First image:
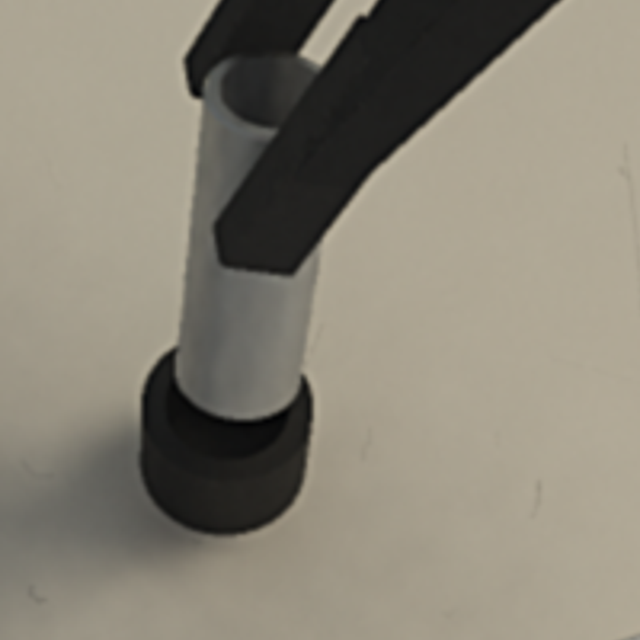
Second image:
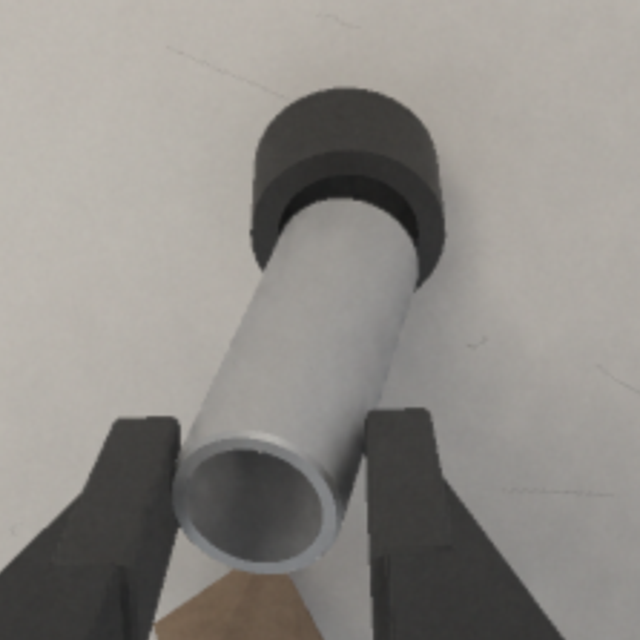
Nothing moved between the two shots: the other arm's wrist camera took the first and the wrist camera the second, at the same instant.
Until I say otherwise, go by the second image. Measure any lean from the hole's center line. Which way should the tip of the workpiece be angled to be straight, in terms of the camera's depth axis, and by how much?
Toward the camera, 4.6°

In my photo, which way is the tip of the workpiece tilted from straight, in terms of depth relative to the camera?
Away from the camera

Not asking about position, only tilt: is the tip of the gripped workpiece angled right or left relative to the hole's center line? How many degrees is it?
Right, 11.5 degrees

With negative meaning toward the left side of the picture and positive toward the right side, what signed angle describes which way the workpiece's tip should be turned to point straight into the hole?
-11.5°

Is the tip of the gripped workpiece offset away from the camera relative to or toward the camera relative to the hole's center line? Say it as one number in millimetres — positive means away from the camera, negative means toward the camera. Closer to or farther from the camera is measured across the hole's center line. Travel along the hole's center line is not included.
-1
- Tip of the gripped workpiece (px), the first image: (238, 372)
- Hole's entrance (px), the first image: (227, 405)
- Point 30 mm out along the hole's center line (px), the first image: (236, 281)
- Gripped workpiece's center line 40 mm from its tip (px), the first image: (268, 142)
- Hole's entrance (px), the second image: (348, 235)
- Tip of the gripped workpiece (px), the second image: (347, 263)
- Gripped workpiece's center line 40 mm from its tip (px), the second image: (271, 460)
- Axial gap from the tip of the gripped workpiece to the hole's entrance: 8 mm
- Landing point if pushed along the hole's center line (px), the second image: (346, 227)
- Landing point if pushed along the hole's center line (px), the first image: (235, 403)
